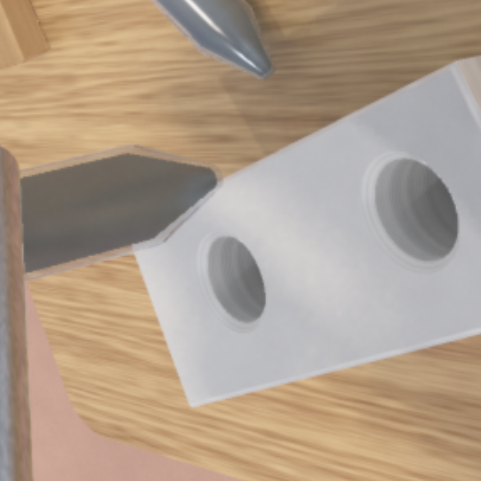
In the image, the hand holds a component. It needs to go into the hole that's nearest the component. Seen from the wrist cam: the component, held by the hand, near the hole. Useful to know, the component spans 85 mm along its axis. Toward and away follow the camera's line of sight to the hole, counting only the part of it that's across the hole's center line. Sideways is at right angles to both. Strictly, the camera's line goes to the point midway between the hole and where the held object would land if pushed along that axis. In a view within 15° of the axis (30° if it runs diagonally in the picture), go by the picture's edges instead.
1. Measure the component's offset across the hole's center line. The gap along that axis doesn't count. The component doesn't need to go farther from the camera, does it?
No, it doesn't.
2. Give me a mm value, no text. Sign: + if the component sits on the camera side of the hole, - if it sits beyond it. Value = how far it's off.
-5.9
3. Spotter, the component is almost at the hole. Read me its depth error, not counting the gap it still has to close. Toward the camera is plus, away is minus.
-5.9 mm
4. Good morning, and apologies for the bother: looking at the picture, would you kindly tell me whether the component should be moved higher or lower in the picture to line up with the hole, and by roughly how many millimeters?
Lower, by 10.1 mm
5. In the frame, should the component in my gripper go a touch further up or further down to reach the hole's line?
down
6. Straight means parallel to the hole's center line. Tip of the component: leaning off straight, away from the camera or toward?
Toward
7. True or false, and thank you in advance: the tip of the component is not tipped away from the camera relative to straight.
True
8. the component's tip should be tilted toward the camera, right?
no
